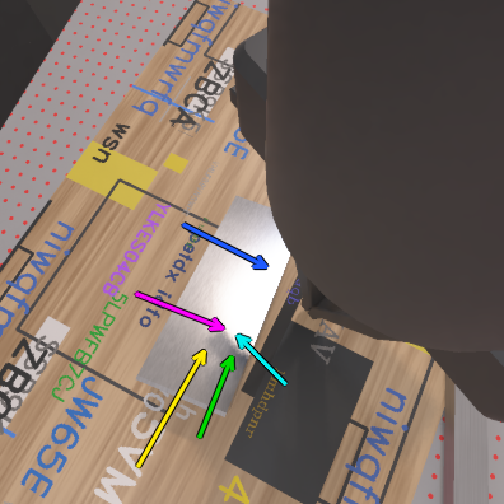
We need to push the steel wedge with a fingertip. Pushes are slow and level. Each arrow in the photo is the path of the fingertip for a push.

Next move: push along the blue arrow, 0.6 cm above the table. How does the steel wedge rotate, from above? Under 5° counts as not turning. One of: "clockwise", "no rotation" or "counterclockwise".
clockwise
